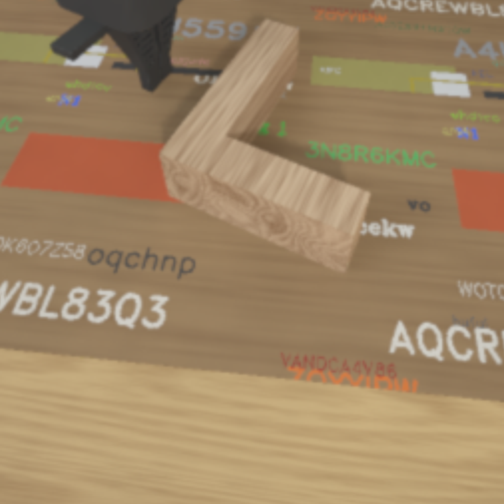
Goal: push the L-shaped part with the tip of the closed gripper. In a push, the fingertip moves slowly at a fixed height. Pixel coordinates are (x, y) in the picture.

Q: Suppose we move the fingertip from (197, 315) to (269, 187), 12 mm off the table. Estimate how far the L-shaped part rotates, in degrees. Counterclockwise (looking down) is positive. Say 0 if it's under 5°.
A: 11

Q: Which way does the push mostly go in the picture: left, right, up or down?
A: up
